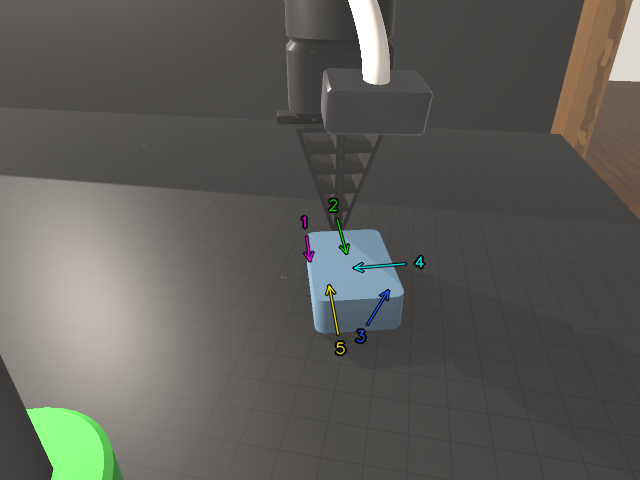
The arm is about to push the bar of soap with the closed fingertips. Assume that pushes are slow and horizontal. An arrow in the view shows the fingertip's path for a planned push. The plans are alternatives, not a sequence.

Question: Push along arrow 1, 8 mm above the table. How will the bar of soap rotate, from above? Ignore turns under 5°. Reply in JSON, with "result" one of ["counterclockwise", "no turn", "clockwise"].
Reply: {"result": "counterclockwise"}

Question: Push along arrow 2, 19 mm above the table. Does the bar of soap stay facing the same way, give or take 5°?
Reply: Yes.
